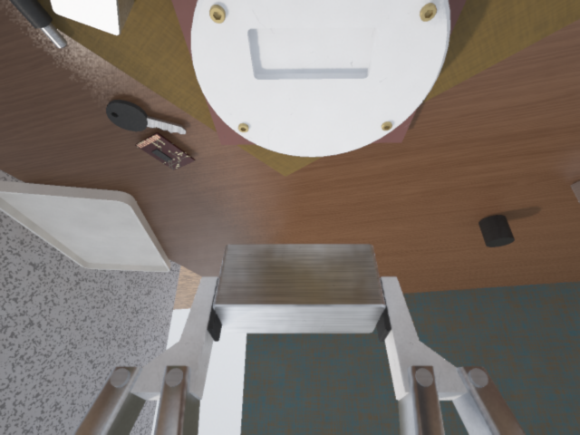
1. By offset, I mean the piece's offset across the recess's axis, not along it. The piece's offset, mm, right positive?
-8.8 mm
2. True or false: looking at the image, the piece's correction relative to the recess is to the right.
True
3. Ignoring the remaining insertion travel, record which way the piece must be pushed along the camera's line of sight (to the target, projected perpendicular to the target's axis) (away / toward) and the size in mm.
Toward, 27.1 mm
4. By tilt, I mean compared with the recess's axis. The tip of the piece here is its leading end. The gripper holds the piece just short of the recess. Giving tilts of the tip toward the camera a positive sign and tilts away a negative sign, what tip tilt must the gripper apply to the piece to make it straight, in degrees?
+14°
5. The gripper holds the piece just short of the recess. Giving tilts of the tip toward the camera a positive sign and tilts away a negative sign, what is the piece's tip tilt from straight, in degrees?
-14°
